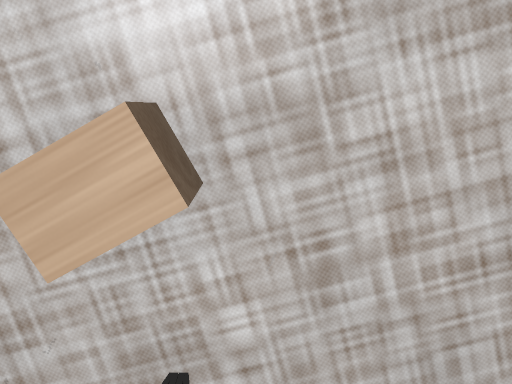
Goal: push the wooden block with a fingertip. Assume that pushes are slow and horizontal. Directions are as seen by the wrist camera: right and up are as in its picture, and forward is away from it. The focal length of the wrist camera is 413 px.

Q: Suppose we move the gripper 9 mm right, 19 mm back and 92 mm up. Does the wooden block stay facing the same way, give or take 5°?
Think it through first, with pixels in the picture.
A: The push goes from [179, 381] to [195, 120].
In the picture, it goes mostly up.
The center of mass is at [107, 184]. Projected to the push's height, it's at [116, 179].
The push's line passes right of the center of mass.
Pushing up, right of the center of mass, turns it counterclockwise.
Answer: No.
